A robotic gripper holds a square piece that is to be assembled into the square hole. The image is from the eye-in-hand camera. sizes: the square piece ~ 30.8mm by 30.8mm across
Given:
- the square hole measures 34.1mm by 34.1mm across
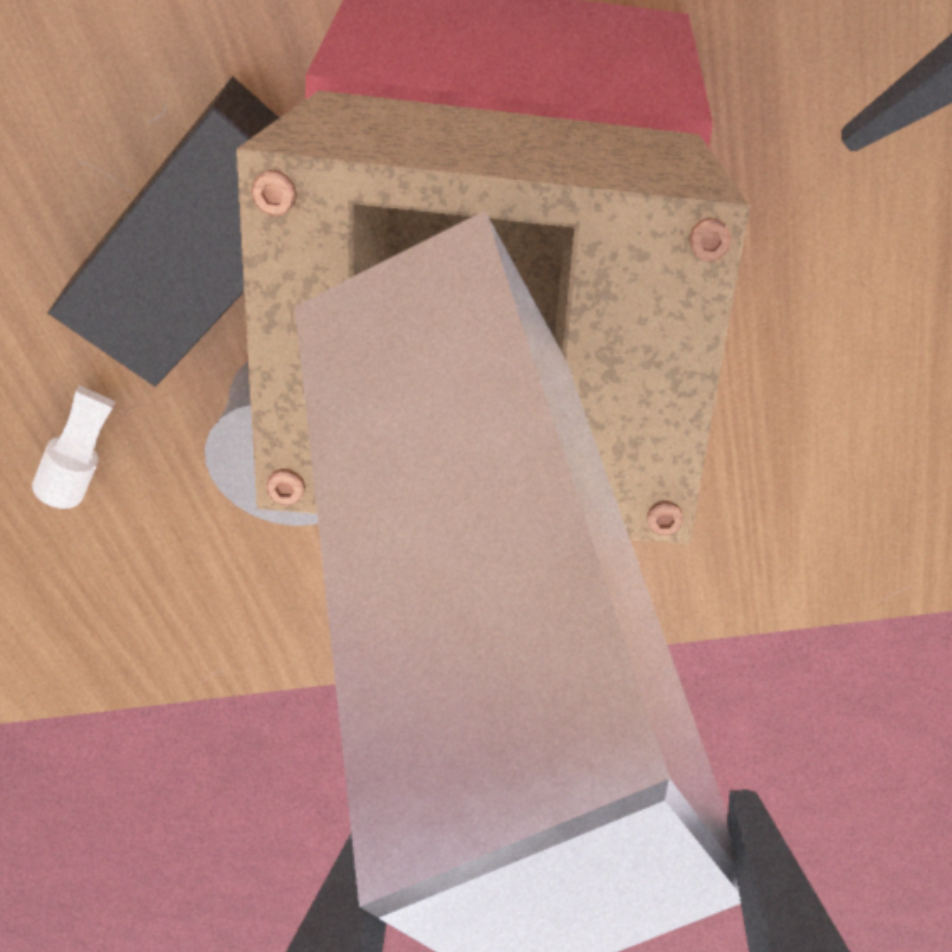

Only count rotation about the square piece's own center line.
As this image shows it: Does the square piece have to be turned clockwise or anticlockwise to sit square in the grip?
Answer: clockwise
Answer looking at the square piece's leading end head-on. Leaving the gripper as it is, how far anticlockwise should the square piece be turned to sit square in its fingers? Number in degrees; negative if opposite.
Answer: 22
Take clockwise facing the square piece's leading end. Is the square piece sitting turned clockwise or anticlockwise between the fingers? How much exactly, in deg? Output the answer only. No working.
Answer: 22° clockwise
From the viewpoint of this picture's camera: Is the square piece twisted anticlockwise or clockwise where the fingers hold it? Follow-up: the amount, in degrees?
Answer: 22° anticlockwise
